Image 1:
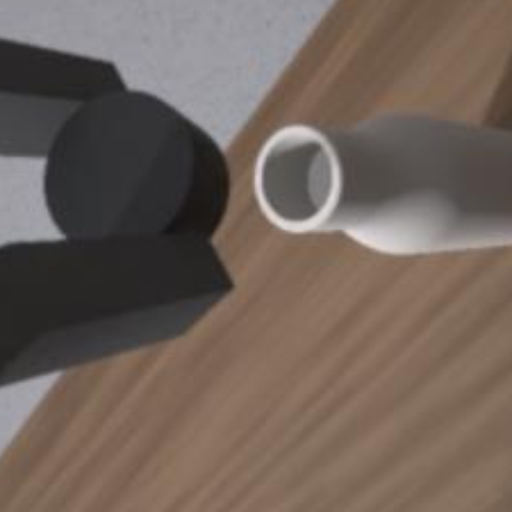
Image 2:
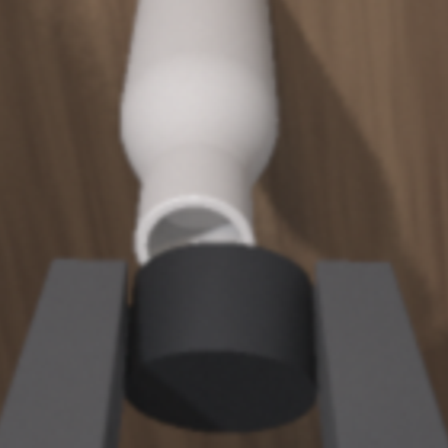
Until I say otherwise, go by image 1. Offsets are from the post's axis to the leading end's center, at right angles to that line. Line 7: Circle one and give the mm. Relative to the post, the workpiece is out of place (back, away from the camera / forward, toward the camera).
Back, away from the camera, 9.8 mm

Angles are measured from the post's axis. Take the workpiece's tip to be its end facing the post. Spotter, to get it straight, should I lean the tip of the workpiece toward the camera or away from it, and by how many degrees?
Toward the camera, 18°

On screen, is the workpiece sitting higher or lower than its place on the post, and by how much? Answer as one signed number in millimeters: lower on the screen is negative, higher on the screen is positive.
-2.9 mm

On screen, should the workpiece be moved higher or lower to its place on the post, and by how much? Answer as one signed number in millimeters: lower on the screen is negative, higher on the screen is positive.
+2.9 mm

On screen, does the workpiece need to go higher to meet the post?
Yes

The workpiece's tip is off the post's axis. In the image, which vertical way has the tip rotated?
Down

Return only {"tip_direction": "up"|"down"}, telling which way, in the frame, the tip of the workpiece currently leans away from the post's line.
{"tip_direction": "down"}
